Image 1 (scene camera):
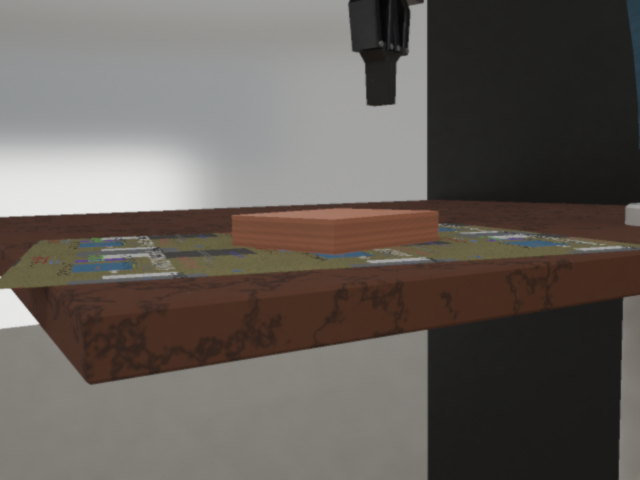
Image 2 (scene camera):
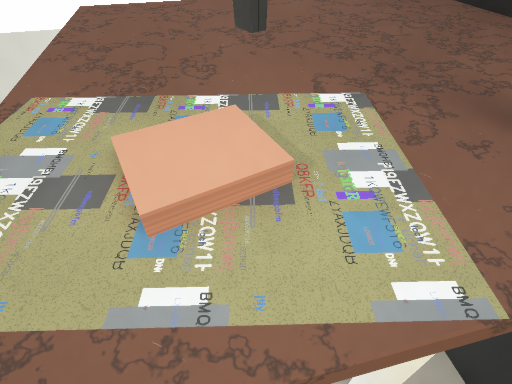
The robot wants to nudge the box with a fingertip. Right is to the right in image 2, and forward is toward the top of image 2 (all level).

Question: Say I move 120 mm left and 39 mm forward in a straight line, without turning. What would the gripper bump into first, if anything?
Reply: Nothing
